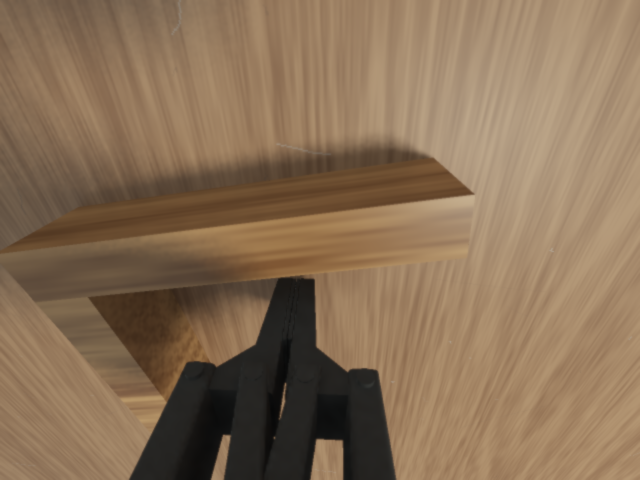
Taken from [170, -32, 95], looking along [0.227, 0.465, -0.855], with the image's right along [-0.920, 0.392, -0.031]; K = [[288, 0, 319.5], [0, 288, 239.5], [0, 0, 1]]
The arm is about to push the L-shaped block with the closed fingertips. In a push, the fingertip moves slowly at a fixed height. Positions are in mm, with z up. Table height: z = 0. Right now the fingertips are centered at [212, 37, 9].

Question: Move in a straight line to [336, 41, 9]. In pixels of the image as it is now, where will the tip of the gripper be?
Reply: [79, 374]

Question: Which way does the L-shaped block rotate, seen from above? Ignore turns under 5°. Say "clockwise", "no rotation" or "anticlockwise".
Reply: clockwise

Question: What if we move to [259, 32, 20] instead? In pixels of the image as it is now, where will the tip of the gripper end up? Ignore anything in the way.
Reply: [182, 342]

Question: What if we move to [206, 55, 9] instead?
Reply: [327, 326]

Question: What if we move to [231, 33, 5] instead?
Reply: [254, 298]

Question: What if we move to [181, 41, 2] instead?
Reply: [371, 275]
